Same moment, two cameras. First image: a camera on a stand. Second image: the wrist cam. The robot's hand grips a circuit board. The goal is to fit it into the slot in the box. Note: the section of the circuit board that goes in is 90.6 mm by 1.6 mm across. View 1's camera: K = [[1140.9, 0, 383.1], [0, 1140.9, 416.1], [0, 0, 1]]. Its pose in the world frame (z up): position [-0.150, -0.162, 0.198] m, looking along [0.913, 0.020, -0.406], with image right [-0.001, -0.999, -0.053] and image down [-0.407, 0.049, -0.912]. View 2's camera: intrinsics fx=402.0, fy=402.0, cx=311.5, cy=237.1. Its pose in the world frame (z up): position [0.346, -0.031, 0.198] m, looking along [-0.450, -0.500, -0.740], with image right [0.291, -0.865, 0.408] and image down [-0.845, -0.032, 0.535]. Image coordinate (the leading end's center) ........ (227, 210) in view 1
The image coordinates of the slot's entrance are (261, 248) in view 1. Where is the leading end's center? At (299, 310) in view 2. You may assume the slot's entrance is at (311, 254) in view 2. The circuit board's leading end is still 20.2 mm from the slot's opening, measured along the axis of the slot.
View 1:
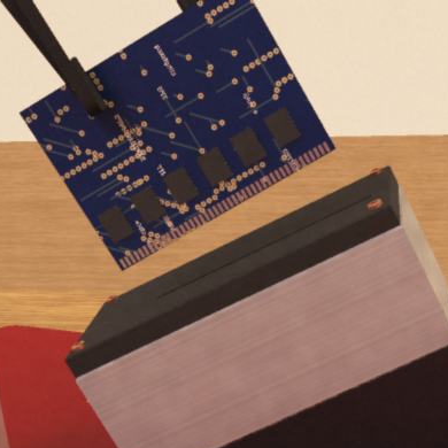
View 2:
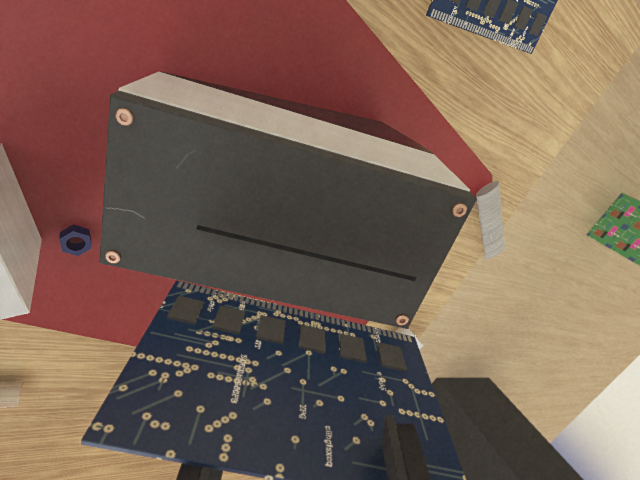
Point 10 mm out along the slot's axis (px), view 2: (312, 268)
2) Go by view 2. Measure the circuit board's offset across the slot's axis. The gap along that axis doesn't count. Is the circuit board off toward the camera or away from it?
away
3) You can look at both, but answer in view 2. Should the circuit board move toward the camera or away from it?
toward
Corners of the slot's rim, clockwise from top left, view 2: (202, 225), (412, 276), (410, 280), (201, 230)
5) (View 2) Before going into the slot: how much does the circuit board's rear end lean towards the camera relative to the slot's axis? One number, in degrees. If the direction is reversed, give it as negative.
4
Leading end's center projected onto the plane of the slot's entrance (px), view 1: (253, 259)
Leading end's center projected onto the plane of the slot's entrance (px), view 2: (298, 279)
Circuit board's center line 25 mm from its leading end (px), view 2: (296, 357)
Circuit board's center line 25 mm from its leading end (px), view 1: (189, 149)
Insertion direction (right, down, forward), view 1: [0.43, 0.82, 0.37]
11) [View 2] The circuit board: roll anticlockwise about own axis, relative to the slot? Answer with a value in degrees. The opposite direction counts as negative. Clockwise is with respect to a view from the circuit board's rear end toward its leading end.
1
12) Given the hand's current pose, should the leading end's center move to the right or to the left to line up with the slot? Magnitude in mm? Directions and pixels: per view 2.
6 mm right
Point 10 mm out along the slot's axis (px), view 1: (249, 224)
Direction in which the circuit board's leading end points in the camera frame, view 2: [0.00, -0.42, 0.91]
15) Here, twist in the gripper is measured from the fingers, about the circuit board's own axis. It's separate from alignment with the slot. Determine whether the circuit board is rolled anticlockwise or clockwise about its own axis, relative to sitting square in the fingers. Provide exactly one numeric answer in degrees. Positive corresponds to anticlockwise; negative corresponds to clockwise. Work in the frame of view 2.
-16
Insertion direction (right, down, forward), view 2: [-0.04, -0.48, 0.88]
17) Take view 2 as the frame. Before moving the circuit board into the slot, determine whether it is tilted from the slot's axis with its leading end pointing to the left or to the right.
Right
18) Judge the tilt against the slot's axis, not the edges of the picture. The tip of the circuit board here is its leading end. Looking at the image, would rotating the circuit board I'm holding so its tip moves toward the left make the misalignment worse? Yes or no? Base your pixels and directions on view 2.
No
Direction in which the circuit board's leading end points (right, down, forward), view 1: [0.49, 0.82, 0.31]
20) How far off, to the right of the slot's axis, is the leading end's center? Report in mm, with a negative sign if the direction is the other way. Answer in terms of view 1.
-5
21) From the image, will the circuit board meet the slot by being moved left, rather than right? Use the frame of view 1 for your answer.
No
